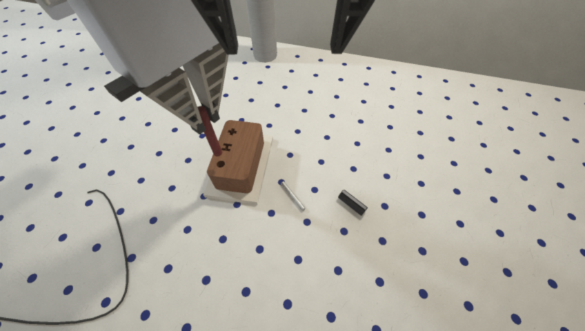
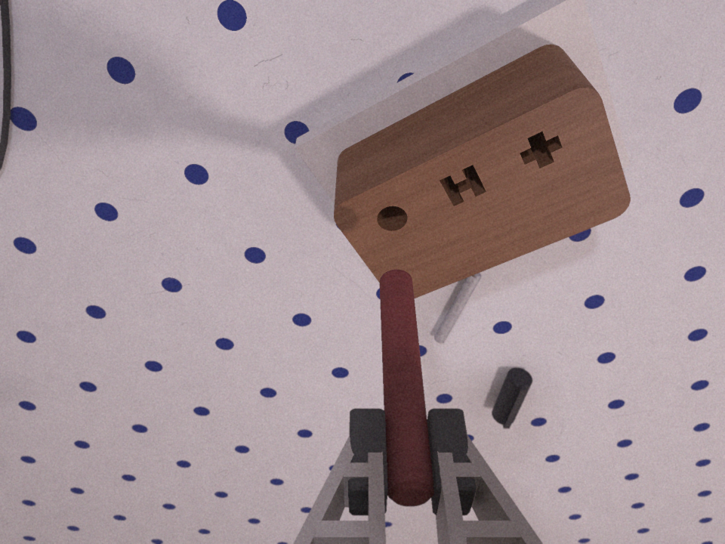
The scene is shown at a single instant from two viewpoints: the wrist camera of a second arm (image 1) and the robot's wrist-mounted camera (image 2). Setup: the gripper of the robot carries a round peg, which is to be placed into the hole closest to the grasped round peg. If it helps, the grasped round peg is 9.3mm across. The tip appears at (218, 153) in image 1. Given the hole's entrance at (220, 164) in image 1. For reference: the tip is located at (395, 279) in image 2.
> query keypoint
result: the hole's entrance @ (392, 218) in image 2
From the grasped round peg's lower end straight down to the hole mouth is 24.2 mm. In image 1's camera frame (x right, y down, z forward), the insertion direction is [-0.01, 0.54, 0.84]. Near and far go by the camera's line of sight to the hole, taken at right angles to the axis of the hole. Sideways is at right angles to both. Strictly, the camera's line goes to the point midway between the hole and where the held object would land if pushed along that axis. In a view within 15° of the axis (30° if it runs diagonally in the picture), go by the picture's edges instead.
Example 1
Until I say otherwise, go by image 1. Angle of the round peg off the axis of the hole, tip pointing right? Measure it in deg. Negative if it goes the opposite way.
0

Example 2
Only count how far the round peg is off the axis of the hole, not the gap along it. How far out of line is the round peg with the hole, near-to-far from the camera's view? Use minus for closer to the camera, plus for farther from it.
-4 mm

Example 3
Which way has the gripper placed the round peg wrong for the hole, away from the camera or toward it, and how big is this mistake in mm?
Toward the camera, 4 mm.
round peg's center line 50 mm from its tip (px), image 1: (204, 120)
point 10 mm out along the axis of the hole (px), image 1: (218, 159)
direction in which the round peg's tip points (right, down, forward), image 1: [-0.01, 0.54, 0.84]
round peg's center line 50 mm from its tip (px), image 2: (406, 433)
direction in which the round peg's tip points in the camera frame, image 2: [0.00, -0.65, 0.76]
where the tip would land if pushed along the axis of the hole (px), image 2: (392, 228)
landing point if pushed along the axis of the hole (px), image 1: (223, 165)
